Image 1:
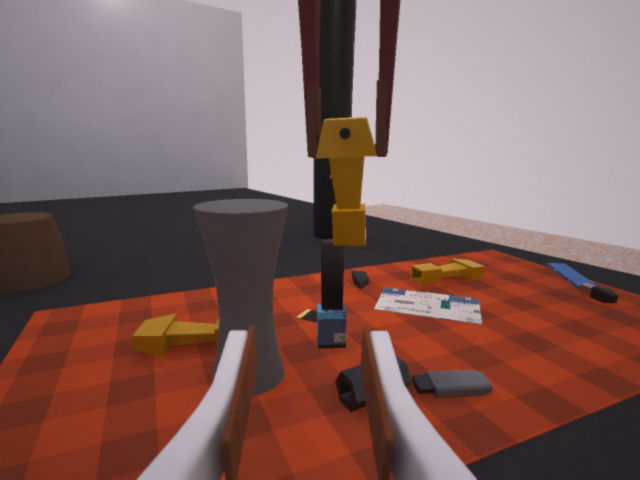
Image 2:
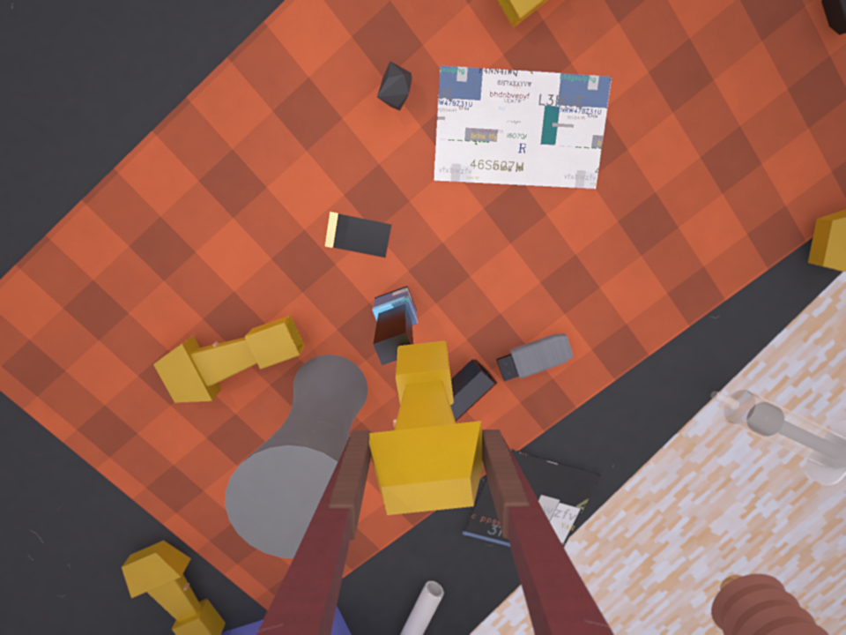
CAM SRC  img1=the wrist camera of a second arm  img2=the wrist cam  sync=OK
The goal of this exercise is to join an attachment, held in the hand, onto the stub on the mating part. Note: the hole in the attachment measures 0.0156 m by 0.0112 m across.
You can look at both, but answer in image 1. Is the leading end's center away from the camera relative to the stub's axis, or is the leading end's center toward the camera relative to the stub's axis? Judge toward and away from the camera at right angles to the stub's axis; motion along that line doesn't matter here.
Toward
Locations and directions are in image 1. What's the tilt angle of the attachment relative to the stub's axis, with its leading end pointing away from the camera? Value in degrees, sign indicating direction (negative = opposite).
8
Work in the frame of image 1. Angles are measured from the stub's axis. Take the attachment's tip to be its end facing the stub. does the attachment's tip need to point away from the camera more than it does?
no
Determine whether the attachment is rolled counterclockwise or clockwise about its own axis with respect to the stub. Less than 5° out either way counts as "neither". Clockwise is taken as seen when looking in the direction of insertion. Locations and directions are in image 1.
Clockwise
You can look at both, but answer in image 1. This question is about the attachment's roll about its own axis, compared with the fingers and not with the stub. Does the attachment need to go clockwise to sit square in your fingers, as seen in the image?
Yes
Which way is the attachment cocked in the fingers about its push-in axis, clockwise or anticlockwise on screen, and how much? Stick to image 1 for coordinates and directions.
anticlockwise, 7°
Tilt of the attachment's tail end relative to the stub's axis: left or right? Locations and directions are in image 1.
Left
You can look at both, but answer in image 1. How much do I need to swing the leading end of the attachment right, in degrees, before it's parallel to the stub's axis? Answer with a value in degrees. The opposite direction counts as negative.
-3
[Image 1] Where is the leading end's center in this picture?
[349, 241]
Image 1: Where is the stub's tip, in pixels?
[332, 241]
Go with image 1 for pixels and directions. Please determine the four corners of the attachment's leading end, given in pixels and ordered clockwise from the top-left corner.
[335, 237], [365, 236], [365, 246], [333, 246]
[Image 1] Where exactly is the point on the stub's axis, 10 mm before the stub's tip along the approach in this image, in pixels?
[332, 226]
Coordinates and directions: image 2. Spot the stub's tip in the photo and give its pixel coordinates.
[393, 349]
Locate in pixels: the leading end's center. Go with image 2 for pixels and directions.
[424, 359]
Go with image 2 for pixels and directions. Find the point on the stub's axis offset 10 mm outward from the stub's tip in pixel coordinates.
[393, 358]
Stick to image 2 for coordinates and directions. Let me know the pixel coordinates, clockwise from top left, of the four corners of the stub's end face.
[372, 344], [405, 332], [414, 354], [381, 365]
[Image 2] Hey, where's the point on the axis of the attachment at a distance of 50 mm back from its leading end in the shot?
[426, 436]
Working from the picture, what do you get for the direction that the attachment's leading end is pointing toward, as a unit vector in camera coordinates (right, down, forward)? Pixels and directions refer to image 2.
[-0.01, -0.42, 0.91]
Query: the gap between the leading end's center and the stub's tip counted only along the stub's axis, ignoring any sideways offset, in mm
1.6 mm
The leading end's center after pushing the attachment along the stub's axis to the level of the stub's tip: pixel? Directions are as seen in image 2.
[423, 358]
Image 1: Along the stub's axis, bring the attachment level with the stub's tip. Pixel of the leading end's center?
[349, 243]
